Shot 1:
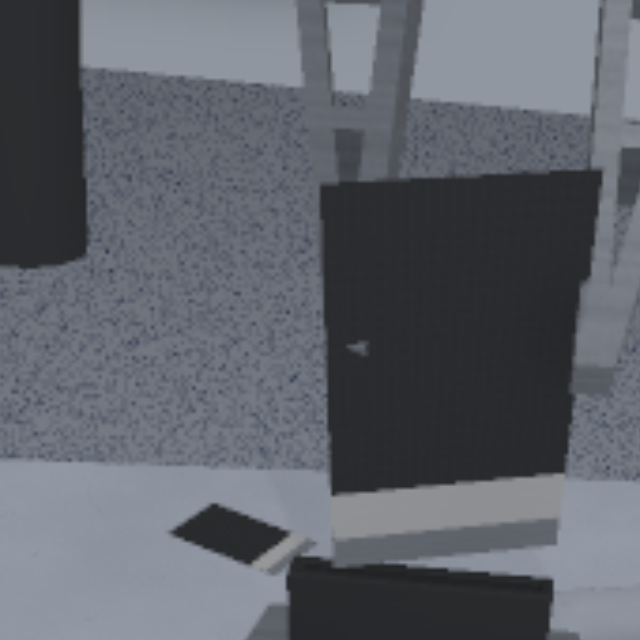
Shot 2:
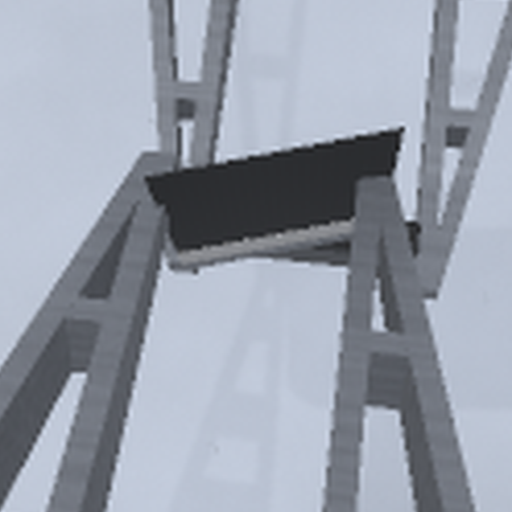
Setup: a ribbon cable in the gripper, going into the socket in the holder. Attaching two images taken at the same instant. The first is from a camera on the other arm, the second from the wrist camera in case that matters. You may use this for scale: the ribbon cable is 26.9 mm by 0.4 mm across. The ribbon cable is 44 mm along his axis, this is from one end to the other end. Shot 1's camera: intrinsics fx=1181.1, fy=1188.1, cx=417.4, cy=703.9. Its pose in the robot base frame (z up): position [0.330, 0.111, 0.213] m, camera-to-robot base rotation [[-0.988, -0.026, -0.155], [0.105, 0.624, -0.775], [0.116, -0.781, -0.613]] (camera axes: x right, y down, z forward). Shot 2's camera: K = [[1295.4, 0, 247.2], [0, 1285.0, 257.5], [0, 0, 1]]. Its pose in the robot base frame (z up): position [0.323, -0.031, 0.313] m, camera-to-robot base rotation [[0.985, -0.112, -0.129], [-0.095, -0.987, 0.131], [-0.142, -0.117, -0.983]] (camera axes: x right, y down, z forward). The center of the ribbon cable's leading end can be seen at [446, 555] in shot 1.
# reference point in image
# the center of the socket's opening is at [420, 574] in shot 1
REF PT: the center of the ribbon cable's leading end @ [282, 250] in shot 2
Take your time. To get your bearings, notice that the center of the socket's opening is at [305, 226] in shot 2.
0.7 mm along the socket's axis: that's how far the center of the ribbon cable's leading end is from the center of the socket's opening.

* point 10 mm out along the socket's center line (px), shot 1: [424, 497]
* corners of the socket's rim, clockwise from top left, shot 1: [303, 561], [540, 582], [539, 588], [301, 567]
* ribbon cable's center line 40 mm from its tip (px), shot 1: [462, 214]
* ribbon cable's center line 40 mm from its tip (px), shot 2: [274, 163]
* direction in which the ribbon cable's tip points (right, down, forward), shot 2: [0.05, 0.22, 0.97]
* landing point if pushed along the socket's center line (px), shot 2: [282, 251]
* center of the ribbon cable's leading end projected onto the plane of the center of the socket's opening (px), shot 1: [445, 560]

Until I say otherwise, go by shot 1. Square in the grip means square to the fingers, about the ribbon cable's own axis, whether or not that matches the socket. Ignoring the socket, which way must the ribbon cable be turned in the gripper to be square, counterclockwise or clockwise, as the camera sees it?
It must be turned clockwise in the gripper.

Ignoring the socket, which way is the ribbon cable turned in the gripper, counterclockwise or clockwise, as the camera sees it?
It's turned counterclockwise in the gripper.

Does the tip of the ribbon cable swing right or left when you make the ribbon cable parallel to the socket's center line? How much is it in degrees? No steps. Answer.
left, 1°

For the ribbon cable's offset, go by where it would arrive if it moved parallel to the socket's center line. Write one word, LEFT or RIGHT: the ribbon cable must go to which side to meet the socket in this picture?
LEFT

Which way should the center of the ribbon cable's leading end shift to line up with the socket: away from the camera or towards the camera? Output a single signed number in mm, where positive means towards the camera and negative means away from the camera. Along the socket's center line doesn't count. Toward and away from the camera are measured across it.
3.5

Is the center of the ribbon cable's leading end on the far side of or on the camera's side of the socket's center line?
far side

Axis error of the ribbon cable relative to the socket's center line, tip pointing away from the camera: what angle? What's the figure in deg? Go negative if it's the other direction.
6

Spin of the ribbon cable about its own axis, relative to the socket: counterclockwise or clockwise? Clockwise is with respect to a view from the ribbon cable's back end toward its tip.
counterclockwise

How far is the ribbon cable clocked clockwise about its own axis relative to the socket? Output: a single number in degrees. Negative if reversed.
-18

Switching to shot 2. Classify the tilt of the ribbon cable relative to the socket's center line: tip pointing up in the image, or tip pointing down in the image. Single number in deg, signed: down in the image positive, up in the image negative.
6

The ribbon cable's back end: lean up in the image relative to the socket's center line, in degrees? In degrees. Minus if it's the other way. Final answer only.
6
